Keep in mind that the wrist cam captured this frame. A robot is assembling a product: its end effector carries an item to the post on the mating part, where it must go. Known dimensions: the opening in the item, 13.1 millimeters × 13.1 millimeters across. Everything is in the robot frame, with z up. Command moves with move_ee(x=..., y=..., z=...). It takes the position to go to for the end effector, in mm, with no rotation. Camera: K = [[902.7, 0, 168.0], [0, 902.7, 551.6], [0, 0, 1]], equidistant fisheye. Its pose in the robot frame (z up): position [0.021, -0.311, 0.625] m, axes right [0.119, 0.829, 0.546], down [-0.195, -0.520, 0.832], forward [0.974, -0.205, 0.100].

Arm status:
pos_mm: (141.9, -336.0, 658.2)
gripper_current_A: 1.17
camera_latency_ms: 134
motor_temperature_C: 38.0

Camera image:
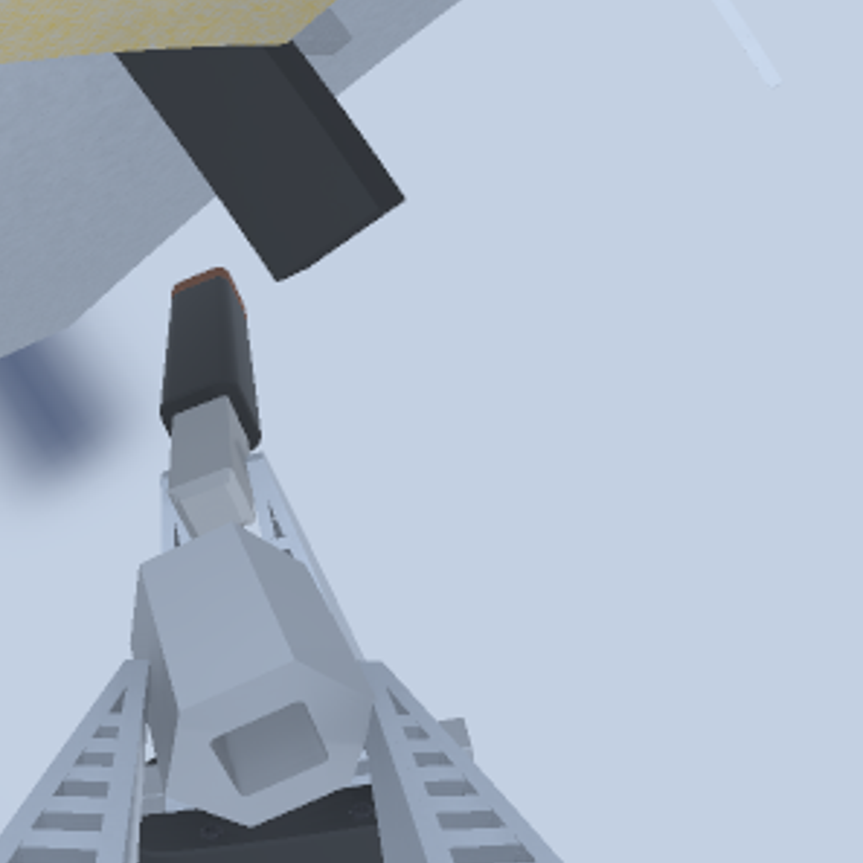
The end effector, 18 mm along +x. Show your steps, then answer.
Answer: Now at (141.9, -336.0, 658.2)
Move by (18.0, 0.0, 0.0)
x: 141.9 + 18.0 = 159.9
y: -336.0 + 0.0 = -336.0
z: 658.2 + 0.0 = 658.2
Final answer: move_ee(x=159.9, y=-336.0, z=658.2)
